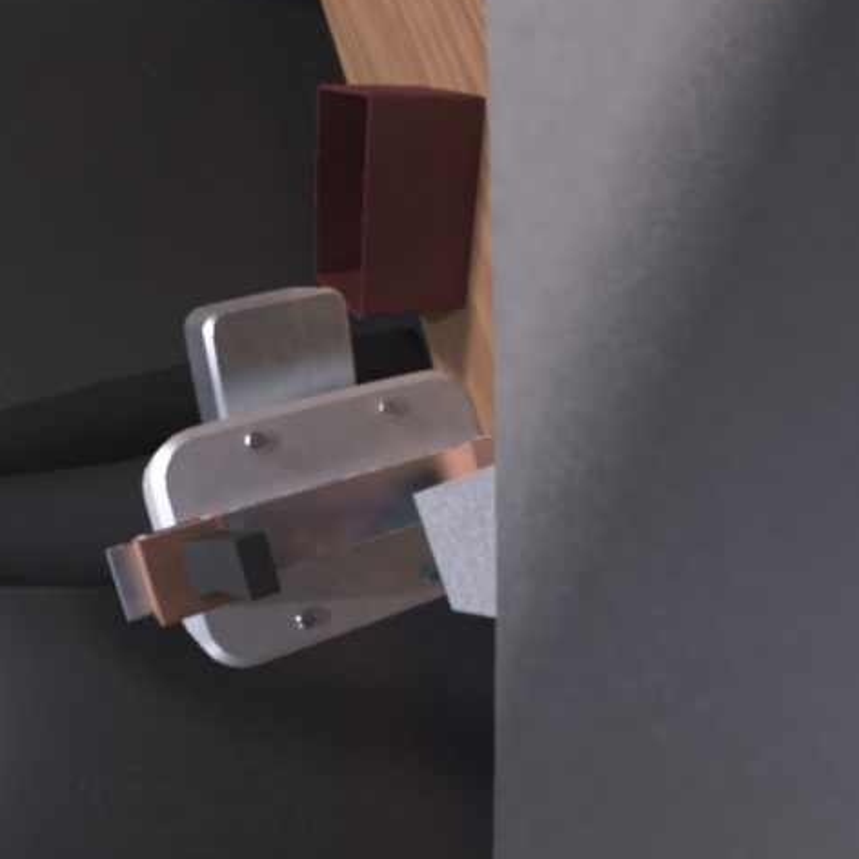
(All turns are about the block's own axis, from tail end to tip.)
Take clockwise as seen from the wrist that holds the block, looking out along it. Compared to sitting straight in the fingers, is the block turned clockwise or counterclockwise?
Counterclockwise
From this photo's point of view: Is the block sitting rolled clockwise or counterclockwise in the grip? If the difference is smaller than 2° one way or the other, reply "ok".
Counterclockwise
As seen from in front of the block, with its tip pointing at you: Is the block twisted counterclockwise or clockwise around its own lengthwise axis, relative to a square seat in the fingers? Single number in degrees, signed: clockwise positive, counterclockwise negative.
+20
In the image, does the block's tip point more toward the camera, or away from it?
Away
